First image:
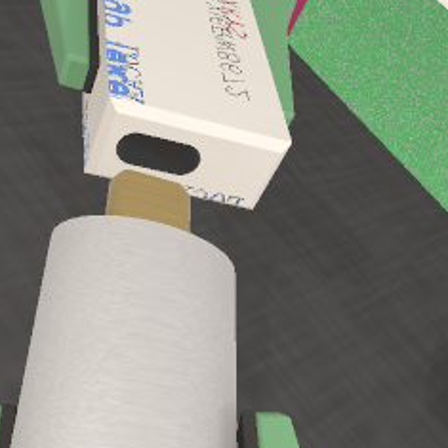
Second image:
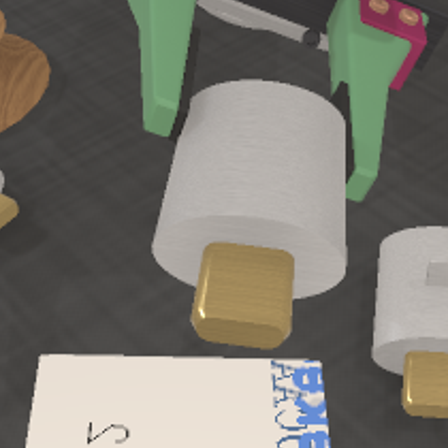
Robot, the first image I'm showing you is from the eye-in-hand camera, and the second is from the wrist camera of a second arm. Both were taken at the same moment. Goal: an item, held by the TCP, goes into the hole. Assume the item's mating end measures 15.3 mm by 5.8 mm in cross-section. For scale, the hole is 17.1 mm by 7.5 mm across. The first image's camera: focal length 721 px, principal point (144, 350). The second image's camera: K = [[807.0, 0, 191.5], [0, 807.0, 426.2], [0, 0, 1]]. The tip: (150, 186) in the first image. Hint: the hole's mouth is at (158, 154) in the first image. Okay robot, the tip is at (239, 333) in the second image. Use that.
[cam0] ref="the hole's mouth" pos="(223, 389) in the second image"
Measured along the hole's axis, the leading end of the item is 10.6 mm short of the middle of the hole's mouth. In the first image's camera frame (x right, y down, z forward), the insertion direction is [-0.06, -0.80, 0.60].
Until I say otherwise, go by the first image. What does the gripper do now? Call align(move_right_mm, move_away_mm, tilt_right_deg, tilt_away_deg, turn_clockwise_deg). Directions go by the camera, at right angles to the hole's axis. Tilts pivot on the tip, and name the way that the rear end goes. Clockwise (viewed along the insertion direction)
align(2.1, 1.4, 7, 0, 2)
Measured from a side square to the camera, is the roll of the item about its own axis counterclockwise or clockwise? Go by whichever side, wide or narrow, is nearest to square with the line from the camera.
Clockwise
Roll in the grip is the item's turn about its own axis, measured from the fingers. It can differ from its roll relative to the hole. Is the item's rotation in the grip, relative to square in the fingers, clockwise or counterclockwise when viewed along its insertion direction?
Clockwise
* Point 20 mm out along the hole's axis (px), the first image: (167, 226)
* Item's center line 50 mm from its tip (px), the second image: (261, 152)
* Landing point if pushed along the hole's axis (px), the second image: (241, 387)
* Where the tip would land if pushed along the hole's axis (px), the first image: (147, 149)
